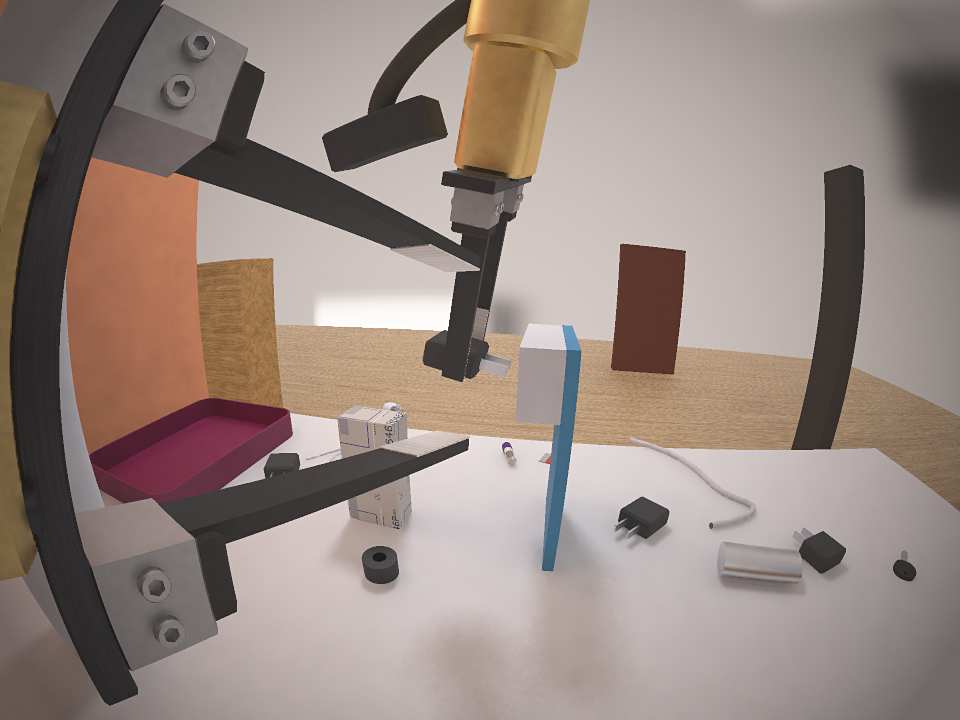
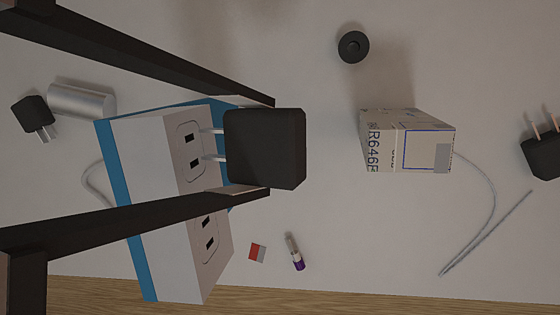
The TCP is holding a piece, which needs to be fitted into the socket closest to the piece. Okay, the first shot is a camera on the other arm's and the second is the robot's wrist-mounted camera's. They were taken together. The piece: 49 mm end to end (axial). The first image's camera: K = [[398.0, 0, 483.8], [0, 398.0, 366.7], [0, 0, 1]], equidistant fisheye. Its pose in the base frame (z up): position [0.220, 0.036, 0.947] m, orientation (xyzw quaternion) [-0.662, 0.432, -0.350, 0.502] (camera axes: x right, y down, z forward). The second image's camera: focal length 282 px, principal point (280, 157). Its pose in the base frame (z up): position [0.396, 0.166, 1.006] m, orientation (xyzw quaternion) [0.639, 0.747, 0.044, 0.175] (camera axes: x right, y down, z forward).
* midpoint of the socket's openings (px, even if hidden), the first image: (520, 368)
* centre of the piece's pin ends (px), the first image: (508, 368)
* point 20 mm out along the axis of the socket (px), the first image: (487, 366)
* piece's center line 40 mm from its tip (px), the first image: (445, 349)
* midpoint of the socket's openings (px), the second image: (192, 150)
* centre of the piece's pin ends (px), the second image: (203, 143)
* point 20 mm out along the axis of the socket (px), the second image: (231, 148)
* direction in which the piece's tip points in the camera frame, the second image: [-0.91, -0.07, 0.41]
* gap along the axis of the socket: 7.0 mm
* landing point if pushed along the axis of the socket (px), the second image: (190, 144)
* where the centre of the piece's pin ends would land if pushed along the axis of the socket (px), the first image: (520, 369)

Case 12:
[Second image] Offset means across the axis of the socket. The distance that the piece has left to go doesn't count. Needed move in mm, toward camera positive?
-1.3 mm

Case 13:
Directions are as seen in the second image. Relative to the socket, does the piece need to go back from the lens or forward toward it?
Back from the lens, 1.3 mm.

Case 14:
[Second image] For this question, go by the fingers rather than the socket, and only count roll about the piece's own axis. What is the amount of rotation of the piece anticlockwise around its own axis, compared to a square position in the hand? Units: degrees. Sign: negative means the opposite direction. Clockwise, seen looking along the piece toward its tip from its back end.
+13

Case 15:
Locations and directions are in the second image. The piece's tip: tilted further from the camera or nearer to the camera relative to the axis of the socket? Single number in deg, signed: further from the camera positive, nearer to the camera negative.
+11

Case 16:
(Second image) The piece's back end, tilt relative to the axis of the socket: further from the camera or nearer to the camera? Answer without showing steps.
nearer

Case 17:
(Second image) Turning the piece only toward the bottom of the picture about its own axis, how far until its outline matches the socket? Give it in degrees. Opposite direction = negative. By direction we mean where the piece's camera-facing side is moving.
+4

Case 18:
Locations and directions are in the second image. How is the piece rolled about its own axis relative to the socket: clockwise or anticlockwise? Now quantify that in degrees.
clockwise, 4°

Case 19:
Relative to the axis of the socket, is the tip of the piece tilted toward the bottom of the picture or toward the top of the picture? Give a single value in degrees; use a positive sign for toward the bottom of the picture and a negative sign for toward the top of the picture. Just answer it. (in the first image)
+12

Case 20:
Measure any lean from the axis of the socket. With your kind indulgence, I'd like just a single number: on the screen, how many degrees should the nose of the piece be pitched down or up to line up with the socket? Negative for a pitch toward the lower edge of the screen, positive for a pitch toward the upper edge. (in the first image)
+12°
